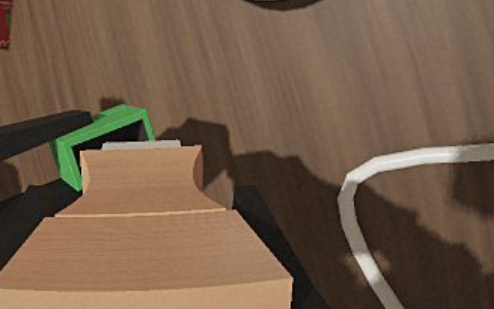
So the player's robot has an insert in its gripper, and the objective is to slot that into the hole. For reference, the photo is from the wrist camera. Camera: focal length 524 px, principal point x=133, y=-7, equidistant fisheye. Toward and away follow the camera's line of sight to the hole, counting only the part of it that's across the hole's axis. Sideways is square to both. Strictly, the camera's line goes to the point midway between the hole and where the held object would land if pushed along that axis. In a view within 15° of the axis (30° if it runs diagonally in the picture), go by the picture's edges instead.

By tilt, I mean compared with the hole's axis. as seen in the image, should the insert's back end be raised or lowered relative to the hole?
it should be raised.
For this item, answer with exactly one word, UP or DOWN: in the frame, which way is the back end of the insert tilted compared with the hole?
DOWN
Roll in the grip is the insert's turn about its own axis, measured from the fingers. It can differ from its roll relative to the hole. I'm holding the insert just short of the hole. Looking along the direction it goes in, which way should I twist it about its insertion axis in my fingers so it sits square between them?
Clockwise
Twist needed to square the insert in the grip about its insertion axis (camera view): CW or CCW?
CW
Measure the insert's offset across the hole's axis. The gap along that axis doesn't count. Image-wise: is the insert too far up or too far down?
Too far up
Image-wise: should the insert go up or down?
Down
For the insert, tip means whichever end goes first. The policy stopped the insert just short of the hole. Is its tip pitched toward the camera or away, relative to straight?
Its tip is pitched away from the camera.
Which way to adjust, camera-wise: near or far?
Near.
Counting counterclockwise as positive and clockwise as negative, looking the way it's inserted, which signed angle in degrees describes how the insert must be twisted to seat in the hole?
14°
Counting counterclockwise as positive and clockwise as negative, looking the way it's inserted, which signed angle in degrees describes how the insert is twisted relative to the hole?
-14°
